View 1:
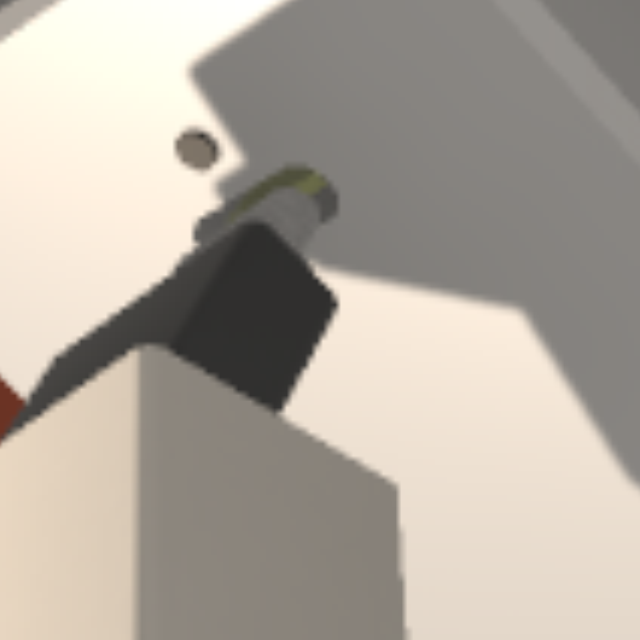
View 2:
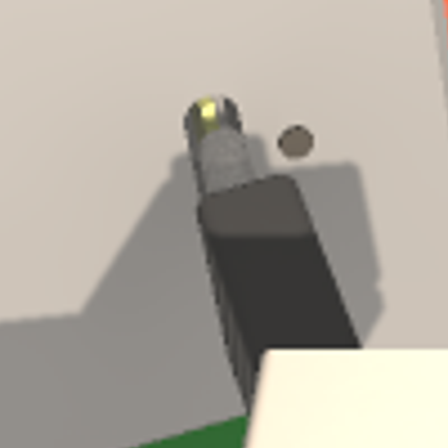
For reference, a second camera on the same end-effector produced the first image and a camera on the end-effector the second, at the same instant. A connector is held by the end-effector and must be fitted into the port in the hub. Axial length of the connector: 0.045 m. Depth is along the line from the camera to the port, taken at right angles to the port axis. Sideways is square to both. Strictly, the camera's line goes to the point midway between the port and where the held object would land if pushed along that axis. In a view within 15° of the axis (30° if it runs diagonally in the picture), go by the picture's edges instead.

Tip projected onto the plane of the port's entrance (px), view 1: [265, 217]
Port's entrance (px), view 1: [265, 218]
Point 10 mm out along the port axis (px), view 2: [259, 259]
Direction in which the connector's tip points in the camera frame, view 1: [0.26, -0.43, 0.86]

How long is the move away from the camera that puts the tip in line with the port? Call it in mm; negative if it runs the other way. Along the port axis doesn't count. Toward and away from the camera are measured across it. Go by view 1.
0
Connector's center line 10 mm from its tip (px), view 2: [272, 302]
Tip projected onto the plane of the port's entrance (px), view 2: [220, 161]
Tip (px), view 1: [249, 241]
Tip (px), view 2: [226, 177]

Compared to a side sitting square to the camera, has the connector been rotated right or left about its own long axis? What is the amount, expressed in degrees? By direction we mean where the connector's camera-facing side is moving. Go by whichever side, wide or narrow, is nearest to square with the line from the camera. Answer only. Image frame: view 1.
Right, 19 deg
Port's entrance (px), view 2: [220, 160]
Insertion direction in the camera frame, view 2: [-0.39, -0.48, 0.79]
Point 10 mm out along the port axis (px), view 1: [163, 361]

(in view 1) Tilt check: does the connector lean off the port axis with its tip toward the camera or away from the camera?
Away

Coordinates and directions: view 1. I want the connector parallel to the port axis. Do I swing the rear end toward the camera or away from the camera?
Away
